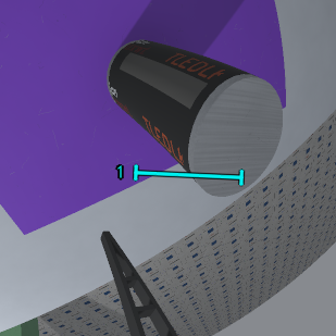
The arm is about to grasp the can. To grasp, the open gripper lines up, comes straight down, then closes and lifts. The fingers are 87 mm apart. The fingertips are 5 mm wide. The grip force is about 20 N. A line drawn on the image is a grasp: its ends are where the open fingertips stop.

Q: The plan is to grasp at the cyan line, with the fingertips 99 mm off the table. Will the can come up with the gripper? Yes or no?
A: No
